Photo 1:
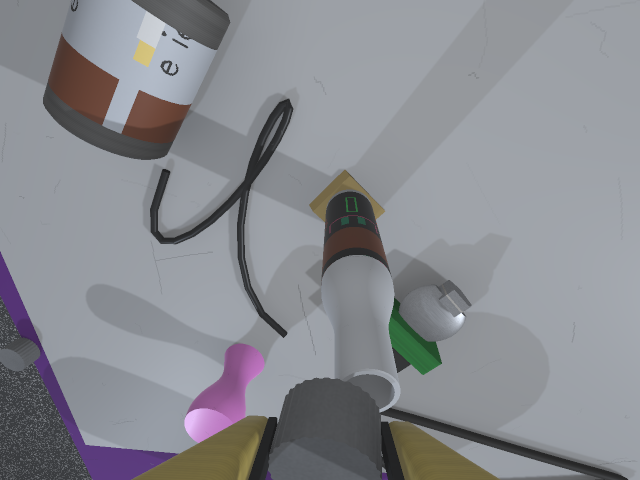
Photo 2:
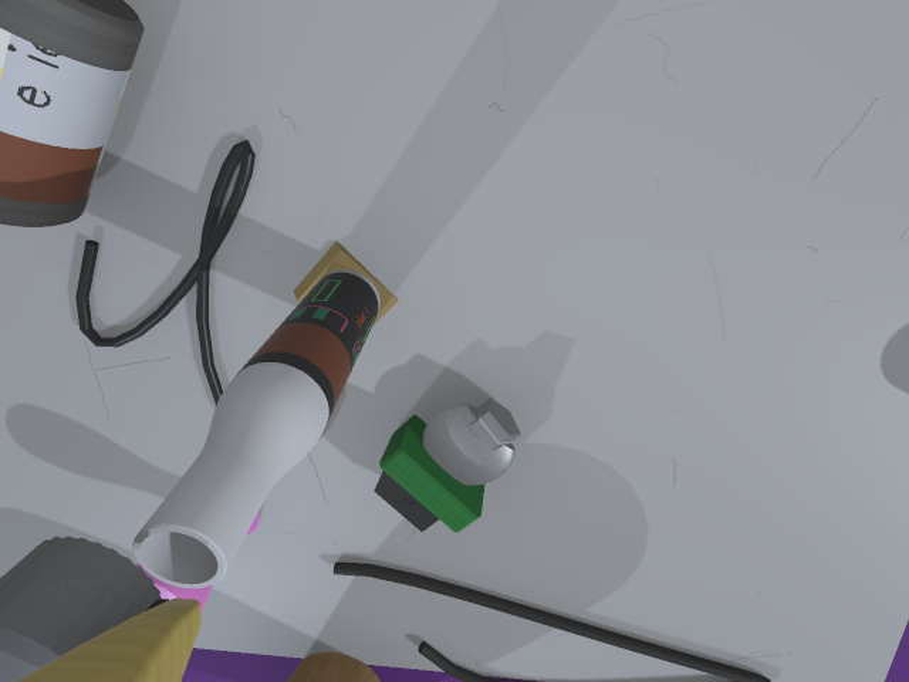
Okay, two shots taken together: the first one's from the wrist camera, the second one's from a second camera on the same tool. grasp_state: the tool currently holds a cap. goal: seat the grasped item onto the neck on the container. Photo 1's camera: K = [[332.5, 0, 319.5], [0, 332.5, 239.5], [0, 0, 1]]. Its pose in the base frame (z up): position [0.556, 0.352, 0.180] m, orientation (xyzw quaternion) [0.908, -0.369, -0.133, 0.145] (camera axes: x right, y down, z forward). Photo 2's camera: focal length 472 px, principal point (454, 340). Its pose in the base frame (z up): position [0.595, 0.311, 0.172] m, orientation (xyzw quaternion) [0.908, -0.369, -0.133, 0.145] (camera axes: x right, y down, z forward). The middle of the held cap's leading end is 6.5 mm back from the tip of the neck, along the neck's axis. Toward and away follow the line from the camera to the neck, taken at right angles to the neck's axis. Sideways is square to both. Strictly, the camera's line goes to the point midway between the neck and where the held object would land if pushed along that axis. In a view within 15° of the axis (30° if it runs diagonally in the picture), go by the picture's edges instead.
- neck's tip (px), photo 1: (367, 393)
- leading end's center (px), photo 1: (331, 413)
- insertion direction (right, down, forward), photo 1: [0.04, -0.45, 0.89]
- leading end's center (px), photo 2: (99, 586)
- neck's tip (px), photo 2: (179, 558)
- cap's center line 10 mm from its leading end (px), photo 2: (39, 652)
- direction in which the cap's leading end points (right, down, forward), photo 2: [0.14, -0.43, 0.89]
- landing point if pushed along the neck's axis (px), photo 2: (126, 551)
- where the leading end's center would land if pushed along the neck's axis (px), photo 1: (331, 387)
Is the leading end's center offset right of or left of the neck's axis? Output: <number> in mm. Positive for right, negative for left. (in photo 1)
-9
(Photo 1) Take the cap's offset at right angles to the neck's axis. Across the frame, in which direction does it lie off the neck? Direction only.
left
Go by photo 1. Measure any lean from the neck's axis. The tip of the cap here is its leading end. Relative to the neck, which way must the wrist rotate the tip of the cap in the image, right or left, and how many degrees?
Left, 6 degrees
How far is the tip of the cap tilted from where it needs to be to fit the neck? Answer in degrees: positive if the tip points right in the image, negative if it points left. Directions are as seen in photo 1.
+6°
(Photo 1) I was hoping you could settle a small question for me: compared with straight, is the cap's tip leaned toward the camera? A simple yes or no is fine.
No
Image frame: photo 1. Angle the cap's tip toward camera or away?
toward
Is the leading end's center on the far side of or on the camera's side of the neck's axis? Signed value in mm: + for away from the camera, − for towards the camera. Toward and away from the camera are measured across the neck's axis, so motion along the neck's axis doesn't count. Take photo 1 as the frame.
-2
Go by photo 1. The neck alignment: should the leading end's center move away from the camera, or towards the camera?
away
